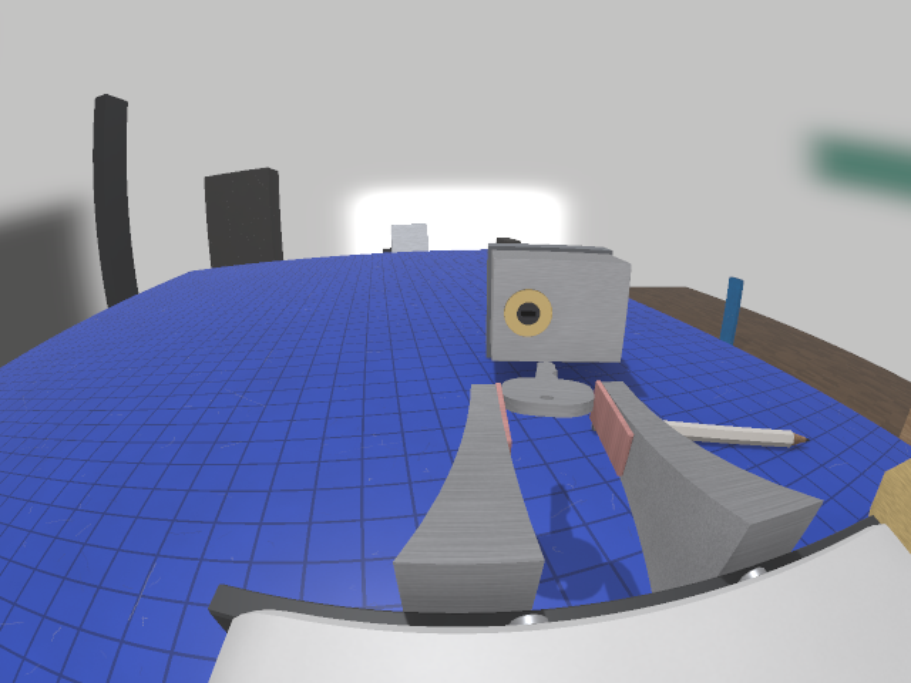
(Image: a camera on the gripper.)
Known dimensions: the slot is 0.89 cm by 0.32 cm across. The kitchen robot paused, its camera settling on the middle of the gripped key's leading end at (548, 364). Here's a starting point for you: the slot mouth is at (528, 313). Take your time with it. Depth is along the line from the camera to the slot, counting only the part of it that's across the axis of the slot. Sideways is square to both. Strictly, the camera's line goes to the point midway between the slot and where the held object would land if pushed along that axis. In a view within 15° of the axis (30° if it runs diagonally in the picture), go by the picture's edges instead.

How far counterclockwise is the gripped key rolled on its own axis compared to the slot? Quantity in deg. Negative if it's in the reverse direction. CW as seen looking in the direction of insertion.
0.0
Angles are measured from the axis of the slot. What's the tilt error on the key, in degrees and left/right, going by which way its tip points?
4.7° right
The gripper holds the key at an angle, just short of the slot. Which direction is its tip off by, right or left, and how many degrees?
Right, 4.7 degrees
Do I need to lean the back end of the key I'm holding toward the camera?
No.
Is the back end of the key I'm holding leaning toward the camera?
Yes.
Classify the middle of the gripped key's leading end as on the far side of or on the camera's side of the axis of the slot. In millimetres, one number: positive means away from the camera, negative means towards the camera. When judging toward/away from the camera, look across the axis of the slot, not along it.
-3
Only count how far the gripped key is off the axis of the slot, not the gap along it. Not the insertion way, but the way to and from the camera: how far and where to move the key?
3 mm farther from the camera
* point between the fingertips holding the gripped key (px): (547, 401)
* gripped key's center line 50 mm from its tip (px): (546, 402)
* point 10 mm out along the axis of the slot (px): (530, 318)
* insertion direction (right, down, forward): [0.06, -0.33, 0.94]
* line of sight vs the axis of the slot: 16.8°
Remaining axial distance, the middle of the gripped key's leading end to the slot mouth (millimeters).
Unclear from this far: probably 81 to 106 mm. A closer look would help.
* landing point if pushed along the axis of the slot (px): (526, 310)
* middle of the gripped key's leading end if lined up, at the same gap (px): (551, 369)
